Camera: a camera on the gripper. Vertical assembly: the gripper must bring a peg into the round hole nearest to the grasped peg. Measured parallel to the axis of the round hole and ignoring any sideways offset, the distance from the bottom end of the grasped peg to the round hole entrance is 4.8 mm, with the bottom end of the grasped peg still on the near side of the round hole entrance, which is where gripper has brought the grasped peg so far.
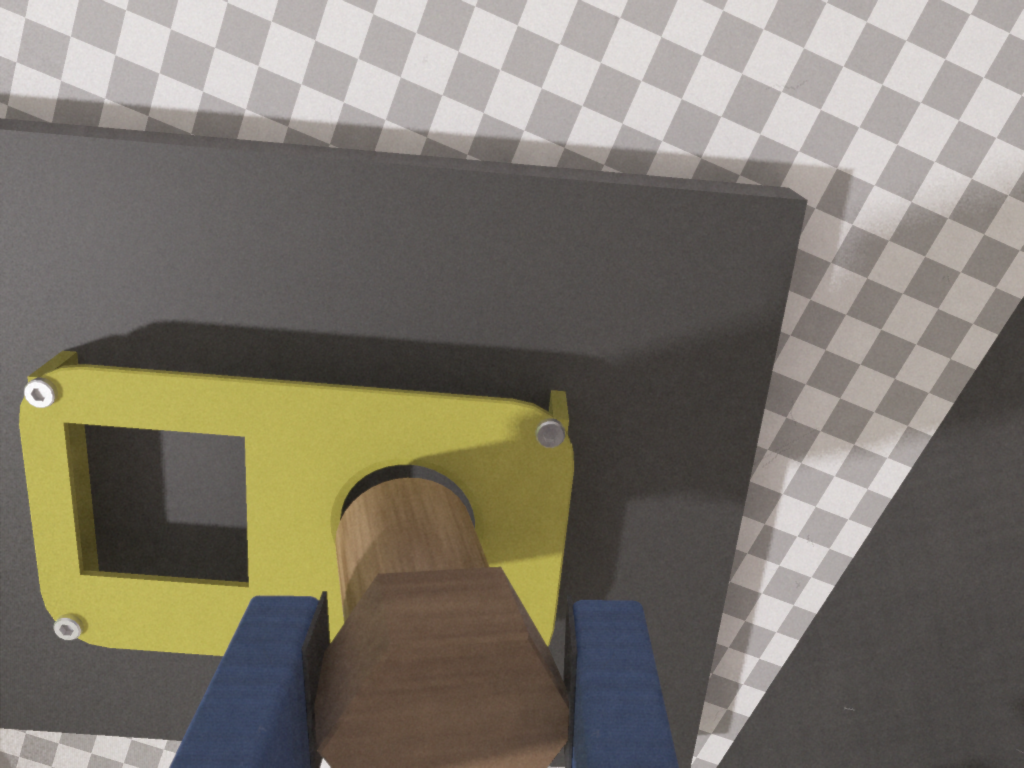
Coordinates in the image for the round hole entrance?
(407, 527)
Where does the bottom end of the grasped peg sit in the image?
(403, 534)
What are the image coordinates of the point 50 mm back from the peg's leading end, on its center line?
(446, 706)
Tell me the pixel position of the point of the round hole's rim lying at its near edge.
(420, 468)
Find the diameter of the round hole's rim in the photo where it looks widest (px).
136 px
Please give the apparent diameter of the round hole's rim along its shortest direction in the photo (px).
116 px
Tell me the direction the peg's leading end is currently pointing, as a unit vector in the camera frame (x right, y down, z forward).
[-0.23, -0.36, 0.90]
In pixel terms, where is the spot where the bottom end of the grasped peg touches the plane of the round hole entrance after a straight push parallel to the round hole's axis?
(406, 521)
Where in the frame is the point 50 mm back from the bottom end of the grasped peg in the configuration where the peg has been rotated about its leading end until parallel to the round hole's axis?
(363, 716)
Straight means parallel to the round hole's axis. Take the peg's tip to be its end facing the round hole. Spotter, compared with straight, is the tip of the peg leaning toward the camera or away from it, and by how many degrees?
Away from the camera, 4°
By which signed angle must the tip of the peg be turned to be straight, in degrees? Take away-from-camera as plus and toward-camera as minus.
-4°
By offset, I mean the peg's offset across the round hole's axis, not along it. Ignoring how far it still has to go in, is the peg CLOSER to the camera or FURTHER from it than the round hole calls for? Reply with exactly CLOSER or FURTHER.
CLOSER
